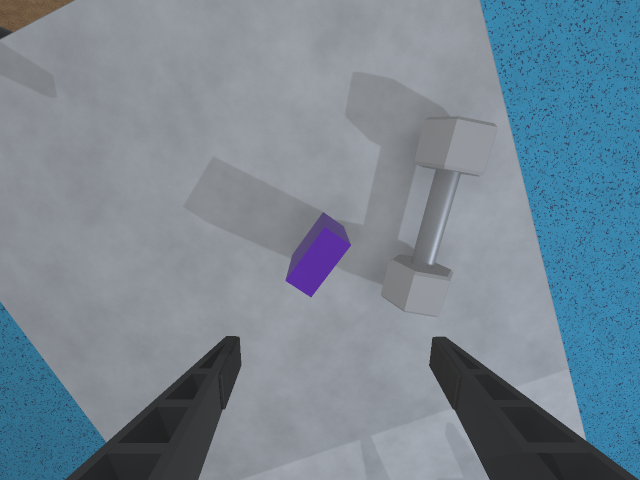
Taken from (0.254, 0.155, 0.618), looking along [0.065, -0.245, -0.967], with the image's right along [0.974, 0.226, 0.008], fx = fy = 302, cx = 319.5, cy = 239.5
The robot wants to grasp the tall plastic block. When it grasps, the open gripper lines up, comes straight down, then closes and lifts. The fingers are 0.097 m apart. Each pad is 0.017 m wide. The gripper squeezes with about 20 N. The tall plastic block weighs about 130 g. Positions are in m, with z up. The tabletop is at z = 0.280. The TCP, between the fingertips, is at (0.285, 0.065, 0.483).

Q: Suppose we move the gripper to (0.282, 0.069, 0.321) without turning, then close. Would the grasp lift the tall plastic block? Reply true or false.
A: true

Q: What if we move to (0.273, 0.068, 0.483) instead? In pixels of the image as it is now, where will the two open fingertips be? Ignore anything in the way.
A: (219, 341) and (411, 342)

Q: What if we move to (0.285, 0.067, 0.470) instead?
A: (247, 333) and (423, 333)

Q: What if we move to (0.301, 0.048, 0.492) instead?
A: (263, 397) and (457, 397)

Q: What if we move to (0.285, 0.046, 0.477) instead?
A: (238, 373) and (415, 373)
